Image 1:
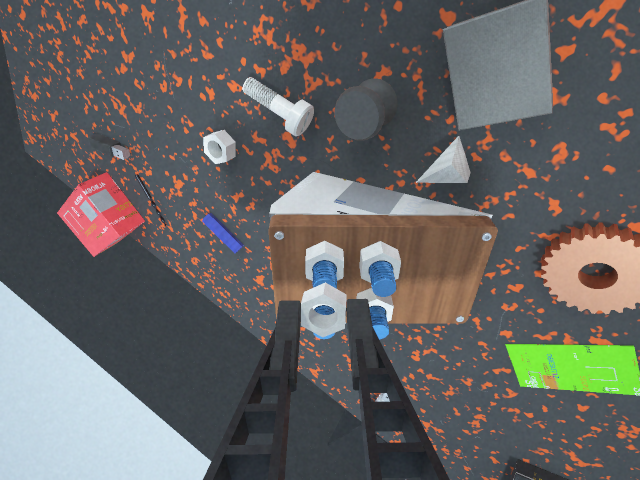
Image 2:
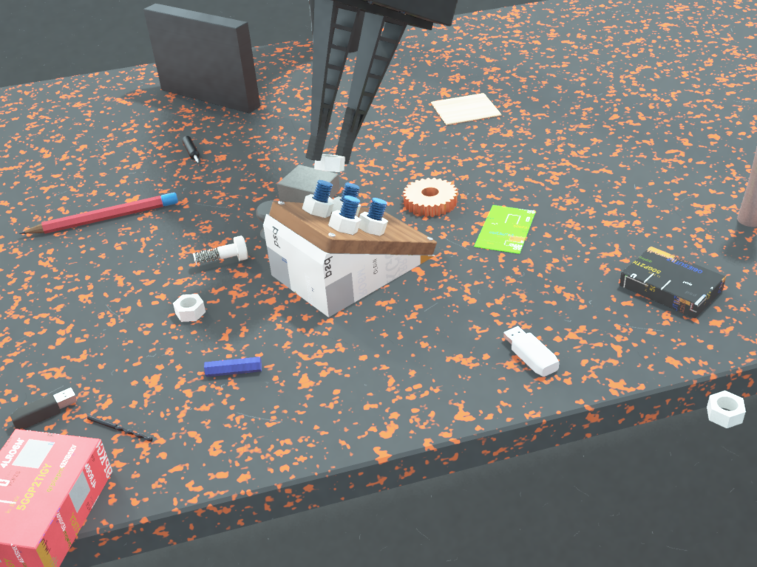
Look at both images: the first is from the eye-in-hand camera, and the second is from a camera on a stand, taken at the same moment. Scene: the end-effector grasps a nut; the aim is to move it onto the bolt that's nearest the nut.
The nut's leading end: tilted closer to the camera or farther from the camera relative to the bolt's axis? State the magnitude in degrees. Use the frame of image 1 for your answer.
13° farther

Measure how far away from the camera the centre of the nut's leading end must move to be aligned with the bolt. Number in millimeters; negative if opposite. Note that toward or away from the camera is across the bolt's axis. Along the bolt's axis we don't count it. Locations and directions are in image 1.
0

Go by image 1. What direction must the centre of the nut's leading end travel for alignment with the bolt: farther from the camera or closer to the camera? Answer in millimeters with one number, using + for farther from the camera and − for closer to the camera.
0

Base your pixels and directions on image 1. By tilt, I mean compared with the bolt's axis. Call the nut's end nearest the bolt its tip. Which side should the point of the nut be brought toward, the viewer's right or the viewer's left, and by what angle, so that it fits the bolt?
The viewer's left, 5°
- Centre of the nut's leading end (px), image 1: (325, 303)
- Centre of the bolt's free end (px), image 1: (324, 288)
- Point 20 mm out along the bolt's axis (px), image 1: (325, 320)
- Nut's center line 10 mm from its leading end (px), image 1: (323, 316)
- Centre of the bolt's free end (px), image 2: (325, 182)
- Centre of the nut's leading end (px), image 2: (329, 169)
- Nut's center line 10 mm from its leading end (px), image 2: (330, 156)
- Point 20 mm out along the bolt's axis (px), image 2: (333, 156)
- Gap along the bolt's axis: 10 mm
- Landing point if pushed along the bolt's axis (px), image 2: (325, 182)
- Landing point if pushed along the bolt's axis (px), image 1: (324, 288)
